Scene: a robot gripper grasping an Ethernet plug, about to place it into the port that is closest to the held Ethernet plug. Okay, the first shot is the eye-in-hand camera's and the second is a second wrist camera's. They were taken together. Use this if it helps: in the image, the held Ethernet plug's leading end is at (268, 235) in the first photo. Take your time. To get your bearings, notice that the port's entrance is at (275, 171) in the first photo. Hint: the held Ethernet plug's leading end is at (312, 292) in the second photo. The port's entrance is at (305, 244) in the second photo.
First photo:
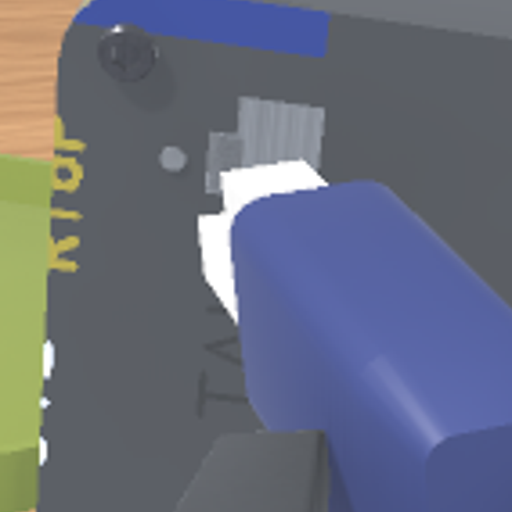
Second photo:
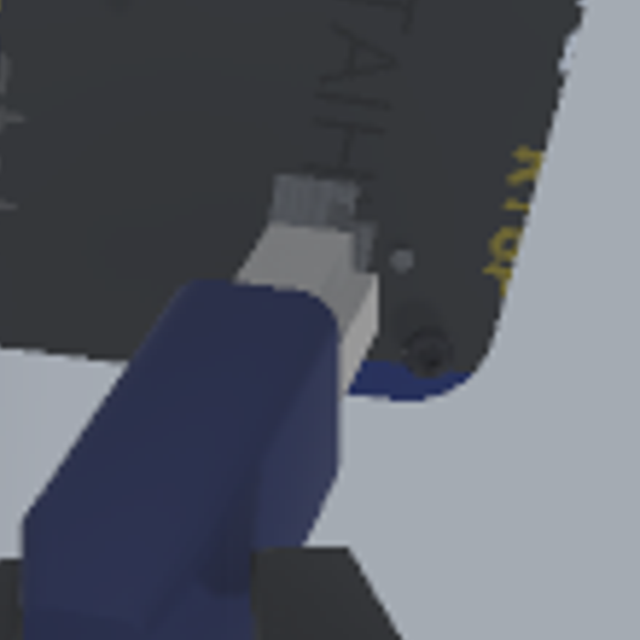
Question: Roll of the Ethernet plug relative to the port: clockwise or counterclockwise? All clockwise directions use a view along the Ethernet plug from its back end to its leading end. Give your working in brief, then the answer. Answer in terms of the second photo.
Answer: Across its leading end, its midline runs from (259, 286) to (365, 299)
Matched to the port, that would run from (260, 277) to (364, 308)
So it's rolled about 11° counterclockwise
Answer: Counterclockwise

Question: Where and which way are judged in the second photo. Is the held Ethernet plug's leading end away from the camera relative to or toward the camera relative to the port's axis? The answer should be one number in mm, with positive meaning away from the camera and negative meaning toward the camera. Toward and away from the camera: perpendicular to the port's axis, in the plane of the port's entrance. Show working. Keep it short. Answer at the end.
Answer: The second photo: leading end at (312, 292), port at (305, 244)
The first photo: leading end at (268, 235), port at (275, 171)
Let g be the gap along the axis, d the offset away from the second photo's camera, and s the offset to the right in the second photo
s ≈ 0.1 mm
In the second photo it looks 3.9 mm out along the axis: 0.45 g + 0.89 d = 3.9
In the first photo it looks 5.0 mm out along the axis: 0.33 g - 0.88 d + 0.33 s = 5.0
Solving: g = 11.4 mm, d = -1.4 mm
Answer: -1.4
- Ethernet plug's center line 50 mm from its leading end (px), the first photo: (484, 500)
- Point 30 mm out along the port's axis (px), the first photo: (250, 310)
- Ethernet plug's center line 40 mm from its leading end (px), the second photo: (150, 576)
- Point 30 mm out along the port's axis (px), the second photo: (325, 430)
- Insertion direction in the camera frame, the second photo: [-0.03, -0.63, 0.77]
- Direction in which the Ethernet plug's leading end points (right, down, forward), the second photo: [0.29, -0.62, 0.73]
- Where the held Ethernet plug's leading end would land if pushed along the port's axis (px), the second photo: (305, 229)
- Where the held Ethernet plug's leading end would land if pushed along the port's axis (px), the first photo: (277, 187)

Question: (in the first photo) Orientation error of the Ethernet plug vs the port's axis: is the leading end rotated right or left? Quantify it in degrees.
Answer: Left, 18°
